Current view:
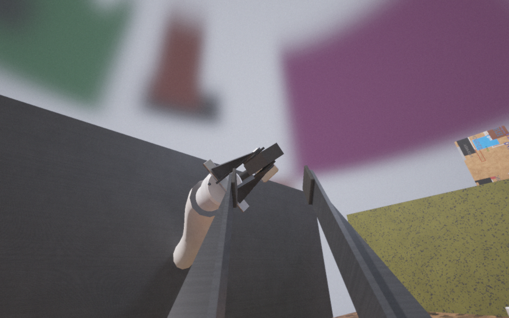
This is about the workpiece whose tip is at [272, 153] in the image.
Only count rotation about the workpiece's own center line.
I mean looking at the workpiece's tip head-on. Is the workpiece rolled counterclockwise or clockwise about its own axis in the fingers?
Clockwise

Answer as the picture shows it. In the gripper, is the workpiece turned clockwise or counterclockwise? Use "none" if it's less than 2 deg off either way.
Clockwise

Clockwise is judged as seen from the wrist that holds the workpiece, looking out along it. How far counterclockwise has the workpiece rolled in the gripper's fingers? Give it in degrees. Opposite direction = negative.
7

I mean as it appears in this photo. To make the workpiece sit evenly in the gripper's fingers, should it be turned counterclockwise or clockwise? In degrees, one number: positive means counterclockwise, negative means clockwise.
7
